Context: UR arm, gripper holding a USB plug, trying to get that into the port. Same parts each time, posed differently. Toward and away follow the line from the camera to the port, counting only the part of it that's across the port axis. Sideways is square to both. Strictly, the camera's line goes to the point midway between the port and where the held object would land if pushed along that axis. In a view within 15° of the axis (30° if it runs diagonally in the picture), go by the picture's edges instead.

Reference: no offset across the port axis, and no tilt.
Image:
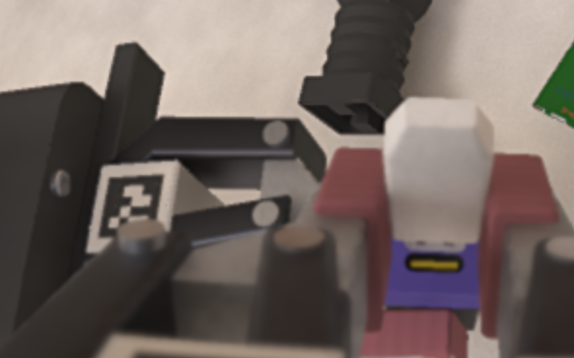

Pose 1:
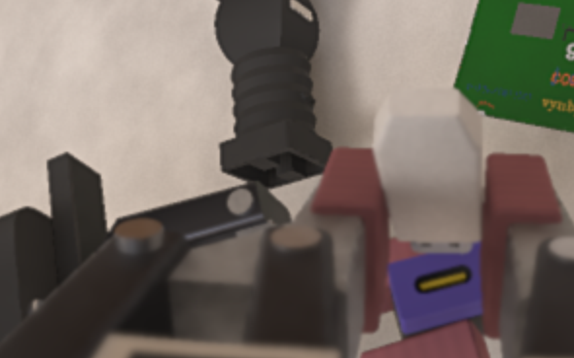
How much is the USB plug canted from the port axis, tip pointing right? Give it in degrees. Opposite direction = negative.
3.3
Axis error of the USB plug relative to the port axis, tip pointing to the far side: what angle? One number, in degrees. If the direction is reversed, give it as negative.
-0.8
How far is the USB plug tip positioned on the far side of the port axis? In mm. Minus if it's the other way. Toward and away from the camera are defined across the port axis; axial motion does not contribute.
1.4
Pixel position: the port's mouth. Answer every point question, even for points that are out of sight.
[443, 279]
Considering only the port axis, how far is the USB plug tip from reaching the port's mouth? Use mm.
10.5 mm

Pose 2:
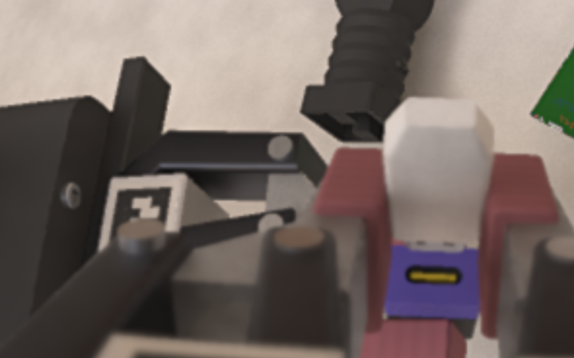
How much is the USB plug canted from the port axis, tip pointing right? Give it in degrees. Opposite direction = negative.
0.0
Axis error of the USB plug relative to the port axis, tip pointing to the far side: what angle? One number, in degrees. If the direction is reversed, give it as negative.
0.0
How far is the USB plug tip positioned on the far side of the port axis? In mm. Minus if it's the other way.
0.2
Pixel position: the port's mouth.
[433, 275]
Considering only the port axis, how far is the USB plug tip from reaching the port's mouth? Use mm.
14.2 mm

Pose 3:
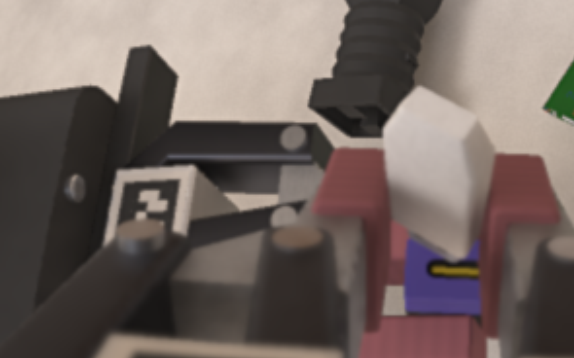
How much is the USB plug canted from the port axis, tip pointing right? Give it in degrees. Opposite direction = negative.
0.0
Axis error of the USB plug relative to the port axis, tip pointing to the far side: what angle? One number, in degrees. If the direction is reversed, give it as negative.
0.0
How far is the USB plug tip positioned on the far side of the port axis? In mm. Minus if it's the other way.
0.7
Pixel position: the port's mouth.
[456, 269]
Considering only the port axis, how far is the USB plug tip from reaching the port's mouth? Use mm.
8.8 mm

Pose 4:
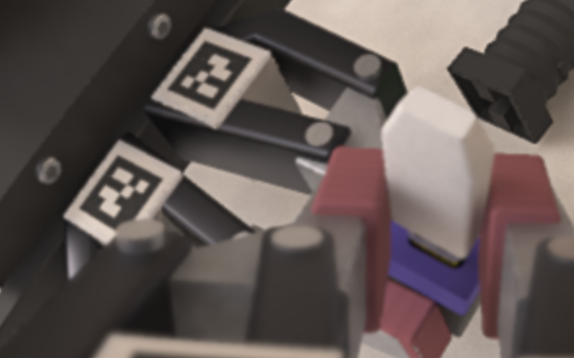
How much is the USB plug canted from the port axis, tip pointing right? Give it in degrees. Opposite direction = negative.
0.3
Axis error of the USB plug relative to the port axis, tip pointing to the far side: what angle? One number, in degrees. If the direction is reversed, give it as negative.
-0.1
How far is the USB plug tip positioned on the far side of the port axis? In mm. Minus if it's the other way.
0.0
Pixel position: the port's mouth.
[436, 248]
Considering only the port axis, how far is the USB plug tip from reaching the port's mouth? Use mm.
2.6 mm

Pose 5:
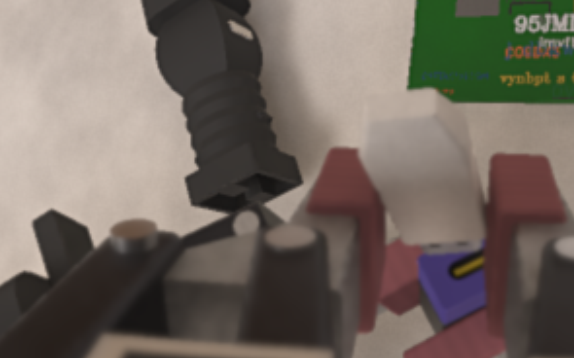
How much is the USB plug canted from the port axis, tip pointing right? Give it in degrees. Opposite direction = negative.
8.6
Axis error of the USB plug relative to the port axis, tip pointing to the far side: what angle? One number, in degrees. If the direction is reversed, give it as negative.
0.1
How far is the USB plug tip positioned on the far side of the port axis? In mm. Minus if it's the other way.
-0.9
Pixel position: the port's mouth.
[475, 261]
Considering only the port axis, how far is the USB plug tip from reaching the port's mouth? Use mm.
8.5 mm

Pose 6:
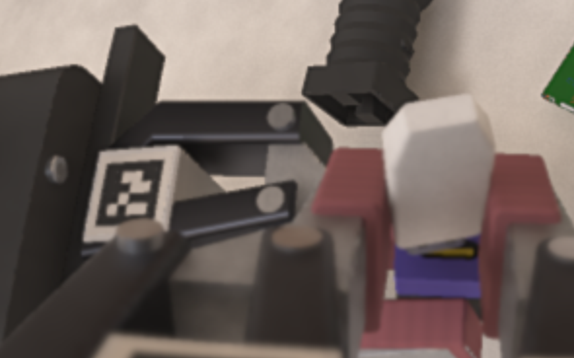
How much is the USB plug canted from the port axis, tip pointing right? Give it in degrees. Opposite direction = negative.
0.0
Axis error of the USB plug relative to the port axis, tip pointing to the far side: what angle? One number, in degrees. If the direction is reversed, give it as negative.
0.0
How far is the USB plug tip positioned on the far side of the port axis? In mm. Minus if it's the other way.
0.0
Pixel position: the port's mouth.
[448, 249]
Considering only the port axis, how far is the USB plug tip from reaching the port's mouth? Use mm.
2.3 mm

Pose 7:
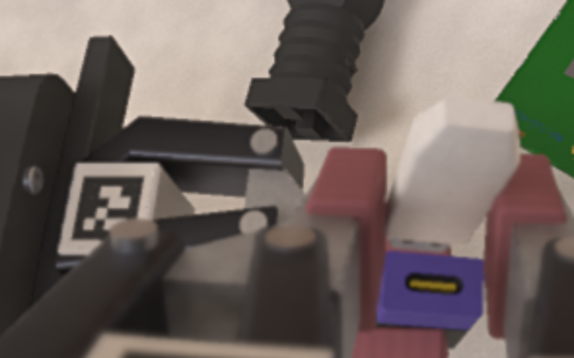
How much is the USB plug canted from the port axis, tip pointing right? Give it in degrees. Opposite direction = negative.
-1.1
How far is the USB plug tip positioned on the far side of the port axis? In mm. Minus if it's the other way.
0.9
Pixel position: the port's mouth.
[434, 283]
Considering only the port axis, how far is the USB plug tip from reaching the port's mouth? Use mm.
10.3 mm
